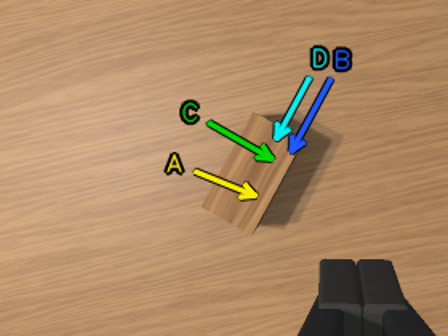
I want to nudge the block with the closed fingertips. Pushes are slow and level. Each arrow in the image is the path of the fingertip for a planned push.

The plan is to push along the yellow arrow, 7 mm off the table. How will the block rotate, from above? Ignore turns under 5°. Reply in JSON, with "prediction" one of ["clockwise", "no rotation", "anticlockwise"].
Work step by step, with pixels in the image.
The push goes from (195, 171) to (254, 195).
In the image, it goes mostly right.
The center of mass is at (256, 171).
The push's line passes below the center of mass.
Pushing right, below the center of mass, turns it counterclockwise.
Answer: {"prediction": "anticlockwise"}
